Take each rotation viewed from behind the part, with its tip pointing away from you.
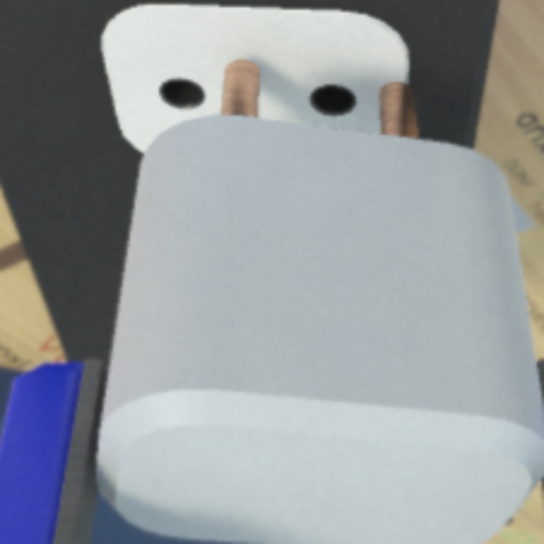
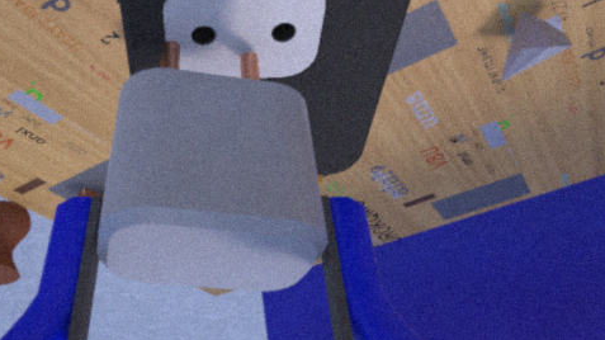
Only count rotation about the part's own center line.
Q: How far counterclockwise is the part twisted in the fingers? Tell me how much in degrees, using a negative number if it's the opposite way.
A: -11
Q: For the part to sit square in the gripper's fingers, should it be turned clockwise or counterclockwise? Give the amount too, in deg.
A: Counterclockwise, 11 deg
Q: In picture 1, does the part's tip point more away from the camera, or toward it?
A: Away
